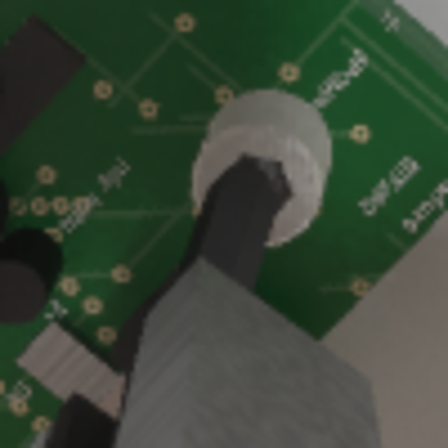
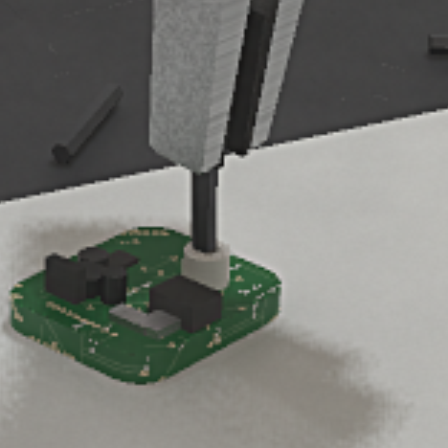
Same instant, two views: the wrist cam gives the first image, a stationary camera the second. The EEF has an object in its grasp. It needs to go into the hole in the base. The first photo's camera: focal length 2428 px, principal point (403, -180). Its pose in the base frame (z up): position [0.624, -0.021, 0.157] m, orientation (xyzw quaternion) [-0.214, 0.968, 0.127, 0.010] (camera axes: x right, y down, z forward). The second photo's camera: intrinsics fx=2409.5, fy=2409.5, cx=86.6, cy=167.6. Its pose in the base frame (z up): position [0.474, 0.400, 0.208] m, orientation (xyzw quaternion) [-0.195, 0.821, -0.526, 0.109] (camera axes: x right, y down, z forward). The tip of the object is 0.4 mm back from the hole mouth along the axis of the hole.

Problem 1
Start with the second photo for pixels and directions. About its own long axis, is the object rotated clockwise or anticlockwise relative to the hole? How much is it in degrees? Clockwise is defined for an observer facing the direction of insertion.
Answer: Anticlockwise, 1°
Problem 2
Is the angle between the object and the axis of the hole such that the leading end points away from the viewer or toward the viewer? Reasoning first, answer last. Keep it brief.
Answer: If it were straight, the object would be seen about 63° from end-on
It's seen about 55° from end-on
Its back end leans 63 - 55 = 8° toward the viewer, so its leading end points away from the viewer
Final answer: Away
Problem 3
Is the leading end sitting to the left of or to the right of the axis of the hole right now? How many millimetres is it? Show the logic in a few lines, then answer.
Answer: Leading end at (203, 246), hole at (207, 248)
Gap along the axis ≈ 0.4 mm
Pushed straight in, it lands at (203, 248)
Its miss has a component of 3.7 px to the left
Scale that way ≈ 5.6 px/mm
Offset = 3.7 / 5.6 = 0.7 mm
Final answer: Left, 0.7 mm
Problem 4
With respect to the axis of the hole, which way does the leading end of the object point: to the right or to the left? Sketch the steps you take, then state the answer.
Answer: Leading end at (203, 246)
10 mm back along its center line: (204, 200)
If it were straight, that would be at (206, 196)
The difference has a component of 1.9 px to the left
At about 5.67 px/mm, that's 1.9 / 5.67 = 0.3 mm
Its back end leans asin(0.3 / 10) = 2° that way, so its leading end points to the right
Final answer: Right
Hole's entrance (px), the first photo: (255, 188)
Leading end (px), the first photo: (244, 192)
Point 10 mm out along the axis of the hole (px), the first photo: (233, 252)
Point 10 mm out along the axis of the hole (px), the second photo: (209, 197)
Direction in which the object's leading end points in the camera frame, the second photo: [0.02, 0.83, 0.55]
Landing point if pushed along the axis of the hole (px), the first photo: (245, 190)
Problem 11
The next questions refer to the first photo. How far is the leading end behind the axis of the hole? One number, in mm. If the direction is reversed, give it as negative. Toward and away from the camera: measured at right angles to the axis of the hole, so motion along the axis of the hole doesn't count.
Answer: 0.4
